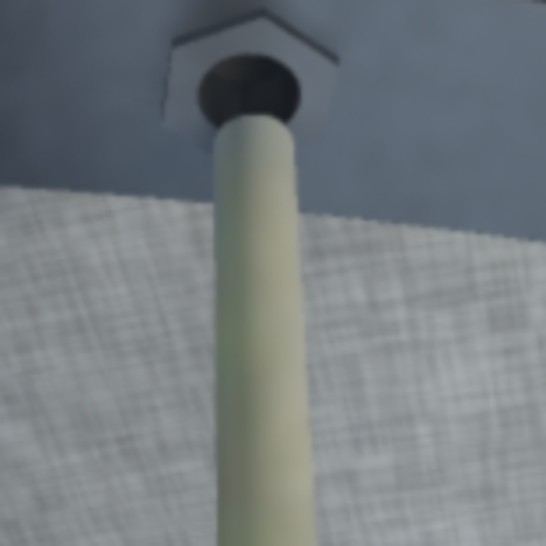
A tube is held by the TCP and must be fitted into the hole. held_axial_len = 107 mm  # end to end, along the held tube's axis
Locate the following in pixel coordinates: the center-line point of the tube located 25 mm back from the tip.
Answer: (258, 282)

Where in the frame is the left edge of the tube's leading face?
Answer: (213, 148)

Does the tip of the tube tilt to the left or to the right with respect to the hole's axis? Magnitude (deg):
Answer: 0°

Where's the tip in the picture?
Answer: (253, 146)

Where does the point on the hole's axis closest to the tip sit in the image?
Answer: (249, 103)

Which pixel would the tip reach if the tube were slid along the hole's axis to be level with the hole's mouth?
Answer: (253, 139)

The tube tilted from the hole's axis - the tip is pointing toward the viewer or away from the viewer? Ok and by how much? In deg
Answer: 0°

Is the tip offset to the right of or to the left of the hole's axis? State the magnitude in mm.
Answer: 0.3 mm right

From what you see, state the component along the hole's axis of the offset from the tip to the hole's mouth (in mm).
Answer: 1.5

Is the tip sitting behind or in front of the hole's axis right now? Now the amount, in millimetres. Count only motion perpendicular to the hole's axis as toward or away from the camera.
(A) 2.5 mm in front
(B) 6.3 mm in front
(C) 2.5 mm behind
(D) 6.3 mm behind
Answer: D

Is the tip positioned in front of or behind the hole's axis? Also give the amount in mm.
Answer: 6.3 mm behind

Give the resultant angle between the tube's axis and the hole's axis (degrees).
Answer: 0
